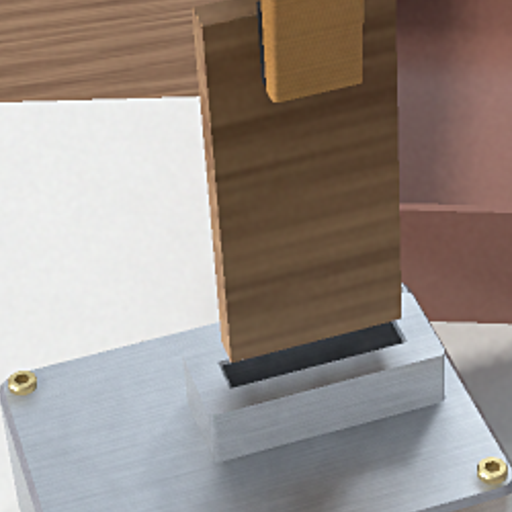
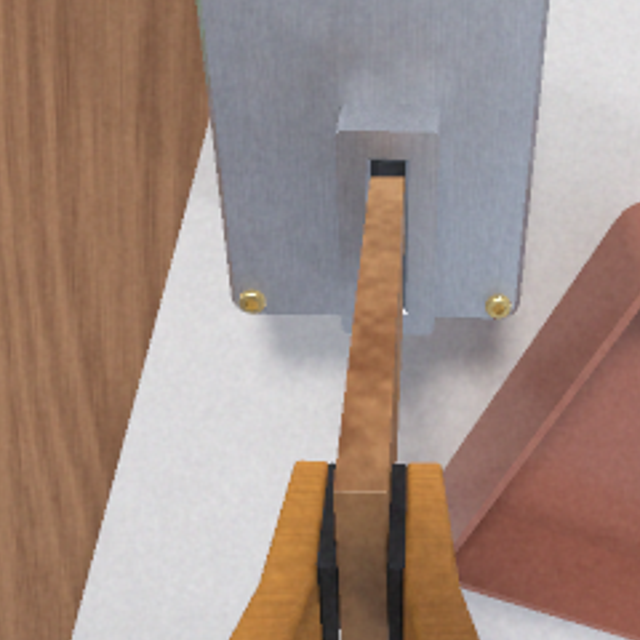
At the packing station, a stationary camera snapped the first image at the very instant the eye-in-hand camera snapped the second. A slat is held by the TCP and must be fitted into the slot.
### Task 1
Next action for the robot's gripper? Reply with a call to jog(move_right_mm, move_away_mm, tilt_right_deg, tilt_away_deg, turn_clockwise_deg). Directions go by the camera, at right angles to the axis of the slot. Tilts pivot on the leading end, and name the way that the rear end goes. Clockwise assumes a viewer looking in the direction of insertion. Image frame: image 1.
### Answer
jog(-0.1, -0.1, 0, 0, 0)
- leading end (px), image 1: (312, 330)
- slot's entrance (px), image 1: (312, 351)
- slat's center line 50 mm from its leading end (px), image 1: (301, 137)
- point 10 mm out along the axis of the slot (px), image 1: (310, 315)
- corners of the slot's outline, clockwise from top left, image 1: (221, 363), (391, 318), (403, 340), (231, 385)
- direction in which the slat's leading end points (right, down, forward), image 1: [0.05, 0.80, 0.60]
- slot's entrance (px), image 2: (387, 240)
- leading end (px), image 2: (387, 254)
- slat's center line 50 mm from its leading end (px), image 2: (375, 419)
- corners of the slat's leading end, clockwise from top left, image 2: (370, 176), (404, 177), (402, 325), (372, 324)
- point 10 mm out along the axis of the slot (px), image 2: (386, 265)
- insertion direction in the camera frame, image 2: [-0.01, -0.55, 0.83]
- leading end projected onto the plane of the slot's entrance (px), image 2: (388, 240)
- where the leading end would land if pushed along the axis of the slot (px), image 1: (313, 351)

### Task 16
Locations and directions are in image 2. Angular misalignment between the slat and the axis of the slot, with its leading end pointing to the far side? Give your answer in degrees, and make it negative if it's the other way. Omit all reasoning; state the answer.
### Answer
0
